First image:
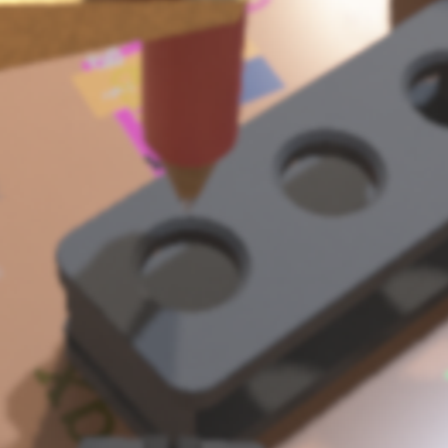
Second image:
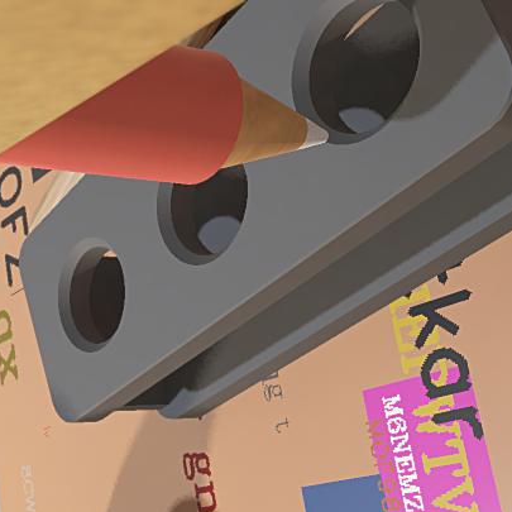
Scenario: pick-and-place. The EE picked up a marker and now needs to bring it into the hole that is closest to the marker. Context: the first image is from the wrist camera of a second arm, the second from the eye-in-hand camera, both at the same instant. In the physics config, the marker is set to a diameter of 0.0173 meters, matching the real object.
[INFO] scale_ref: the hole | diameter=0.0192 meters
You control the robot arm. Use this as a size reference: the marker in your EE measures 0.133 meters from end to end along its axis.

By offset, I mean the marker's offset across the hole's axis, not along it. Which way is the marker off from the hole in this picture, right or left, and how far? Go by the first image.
Left, 0.9 mm

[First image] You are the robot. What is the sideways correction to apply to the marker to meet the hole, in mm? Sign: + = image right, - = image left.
+0.9 mm

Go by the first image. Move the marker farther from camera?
No

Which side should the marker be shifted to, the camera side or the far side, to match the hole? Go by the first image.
The camera side, 10.4 mm.
